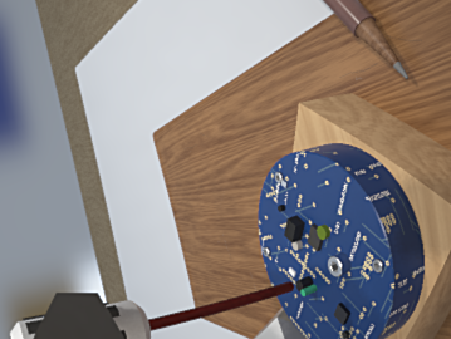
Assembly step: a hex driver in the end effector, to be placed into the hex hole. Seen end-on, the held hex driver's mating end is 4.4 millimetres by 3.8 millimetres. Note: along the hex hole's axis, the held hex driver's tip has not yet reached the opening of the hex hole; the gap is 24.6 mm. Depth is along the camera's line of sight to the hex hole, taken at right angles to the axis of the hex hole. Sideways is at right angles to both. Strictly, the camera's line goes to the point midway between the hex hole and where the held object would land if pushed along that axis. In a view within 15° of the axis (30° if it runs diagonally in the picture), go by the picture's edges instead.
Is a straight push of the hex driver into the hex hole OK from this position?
Not yet. Tilt the hex driver's tail end 4° down in the image and 6° away from the camera, pivoting on its tip. Shift the hex driver 0.6 mm towards the camera. Then push it straight in.
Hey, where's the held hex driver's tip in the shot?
(291, 286)
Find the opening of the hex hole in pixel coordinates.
(334, 267)
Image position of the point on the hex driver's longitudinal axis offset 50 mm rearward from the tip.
(188, 315)
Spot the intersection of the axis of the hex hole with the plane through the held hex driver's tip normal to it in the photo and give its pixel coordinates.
(291, 285)
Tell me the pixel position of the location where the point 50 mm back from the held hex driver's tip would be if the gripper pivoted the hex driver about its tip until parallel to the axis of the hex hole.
(185, 326)
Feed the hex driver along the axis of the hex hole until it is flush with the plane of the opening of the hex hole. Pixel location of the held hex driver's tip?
(333, 268)
